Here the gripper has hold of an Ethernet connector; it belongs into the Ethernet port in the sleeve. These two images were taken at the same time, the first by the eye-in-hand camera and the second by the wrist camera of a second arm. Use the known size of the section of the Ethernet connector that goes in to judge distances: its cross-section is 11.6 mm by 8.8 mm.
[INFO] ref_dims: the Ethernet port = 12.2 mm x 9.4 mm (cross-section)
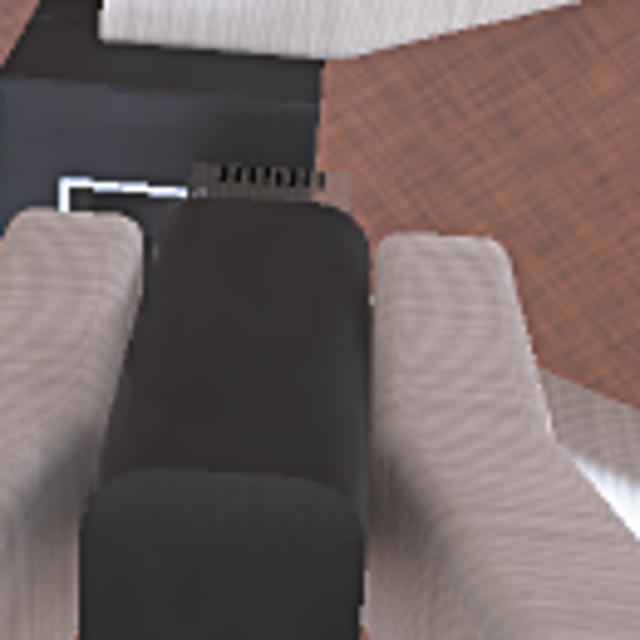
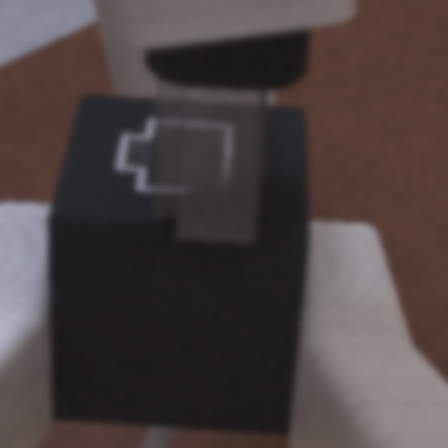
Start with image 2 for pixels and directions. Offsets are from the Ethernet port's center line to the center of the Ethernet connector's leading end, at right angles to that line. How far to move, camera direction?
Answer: 9 mm away from the camera.
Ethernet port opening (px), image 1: [149, 238]
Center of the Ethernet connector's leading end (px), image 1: [271, 209]
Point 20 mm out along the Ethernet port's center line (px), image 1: [119, 349]
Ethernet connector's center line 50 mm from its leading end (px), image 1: [226, 546]
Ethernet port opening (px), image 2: [186, 156]
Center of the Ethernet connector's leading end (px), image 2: [217, 206]
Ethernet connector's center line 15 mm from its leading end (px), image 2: [226, 53]
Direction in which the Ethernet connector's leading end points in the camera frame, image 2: [-0.04, 0.84, 0.54]
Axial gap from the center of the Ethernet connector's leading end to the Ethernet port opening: 0 mm
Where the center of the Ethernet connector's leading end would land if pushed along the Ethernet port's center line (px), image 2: [216, 208]
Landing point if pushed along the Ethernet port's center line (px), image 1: [272, 208]

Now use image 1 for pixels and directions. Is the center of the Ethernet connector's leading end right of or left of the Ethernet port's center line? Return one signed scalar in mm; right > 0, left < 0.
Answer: 8

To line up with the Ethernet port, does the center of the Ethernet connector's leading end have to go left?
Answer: Yes
